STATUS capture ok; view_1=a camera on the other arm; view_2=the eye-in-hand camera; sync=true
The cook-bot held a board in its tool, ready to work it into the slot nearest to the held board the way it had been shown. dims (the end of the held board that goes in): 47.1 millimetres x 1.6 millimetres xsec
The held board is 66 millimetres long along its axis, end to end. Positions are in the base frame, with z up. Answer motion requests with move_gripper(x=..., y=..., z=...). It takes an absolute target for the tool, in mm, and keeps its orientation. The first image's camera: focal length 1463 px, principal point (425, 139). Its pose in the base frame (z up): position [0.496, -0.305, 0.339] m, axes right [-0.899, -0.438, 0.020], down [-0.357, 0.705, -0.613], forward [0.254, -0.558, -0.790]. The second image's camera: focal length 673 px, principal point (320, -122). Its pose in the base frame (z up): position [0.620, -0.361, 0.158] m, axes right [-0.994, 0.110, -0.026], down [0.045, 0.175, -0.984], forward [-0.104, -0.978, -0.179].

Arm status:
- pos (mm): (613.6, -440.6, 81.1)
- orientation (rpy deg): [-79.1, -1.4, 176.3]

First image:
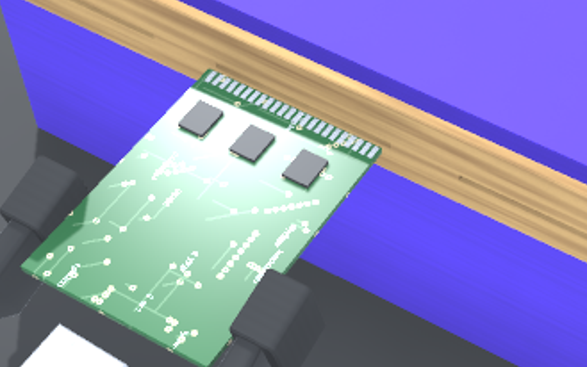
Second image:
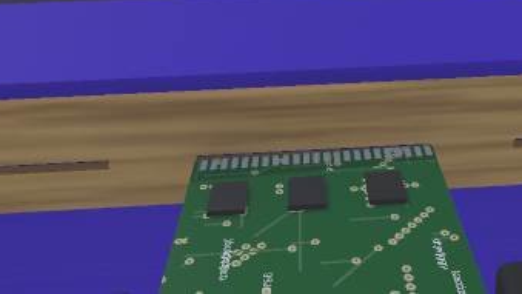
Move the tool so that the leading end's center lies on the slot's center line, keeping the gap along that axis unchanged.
move_gripper(x=613.6, y=-440.6, z=79.6)
